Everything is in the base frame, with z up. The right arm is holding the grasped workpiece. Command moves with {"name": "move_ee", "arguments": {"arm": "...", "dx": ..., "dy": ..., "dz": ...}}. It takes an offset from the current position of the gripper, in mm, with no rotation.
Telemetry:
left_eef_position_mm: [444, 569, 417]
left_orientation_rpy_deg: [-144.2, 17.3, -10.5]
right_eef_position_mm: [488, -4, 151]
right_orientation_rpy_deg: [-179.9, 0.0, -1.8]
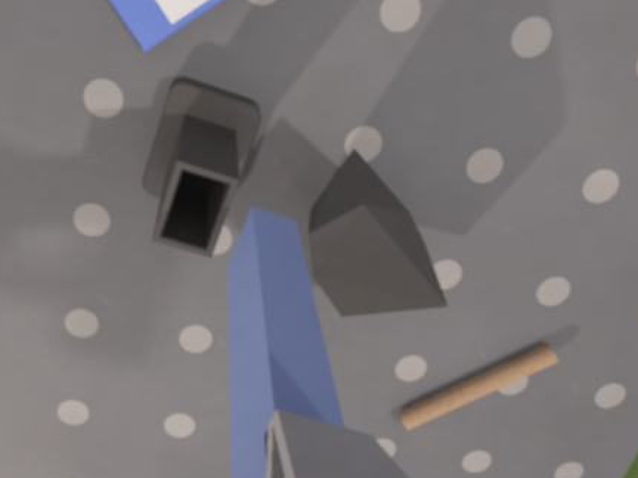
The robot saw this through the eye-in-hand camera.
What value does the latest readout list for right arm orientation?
[-179.9, 0.0, -1.8]
